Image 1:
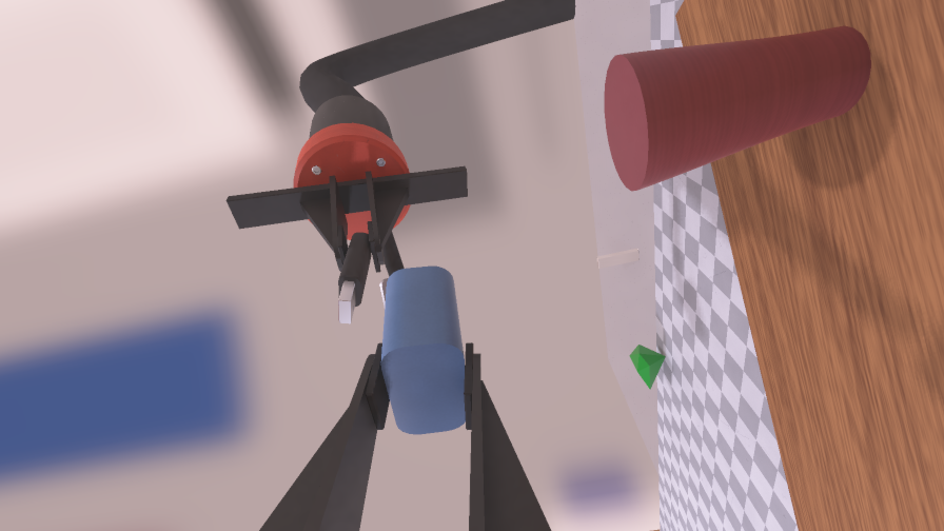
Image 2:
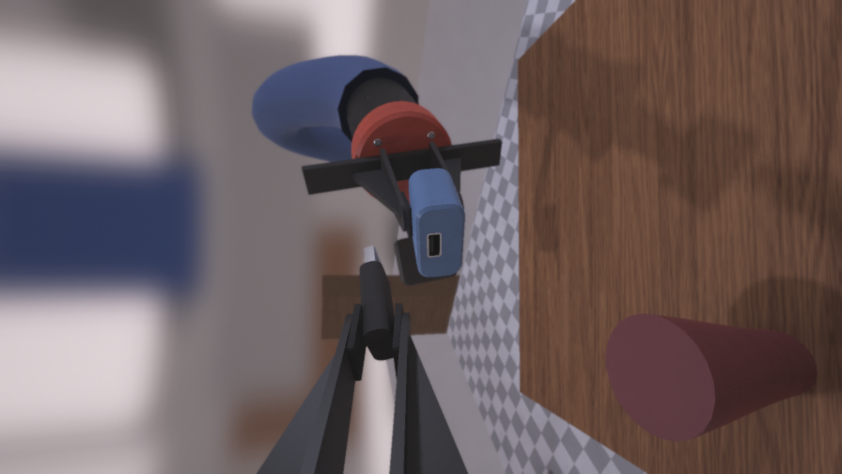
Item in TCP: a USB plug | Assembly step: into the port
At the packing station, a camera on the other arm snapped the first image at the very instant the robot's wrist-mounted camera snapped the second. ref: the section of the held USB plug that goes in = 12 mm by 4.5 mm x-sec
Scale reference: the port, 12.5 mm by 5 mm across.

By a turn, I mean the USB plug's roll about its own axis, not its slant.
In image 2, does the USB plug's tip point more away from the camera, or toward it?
Away
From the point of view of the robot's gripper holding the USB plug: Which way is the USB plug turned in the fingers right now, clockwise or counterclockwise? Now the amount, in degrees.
Counterclockwise, 12°
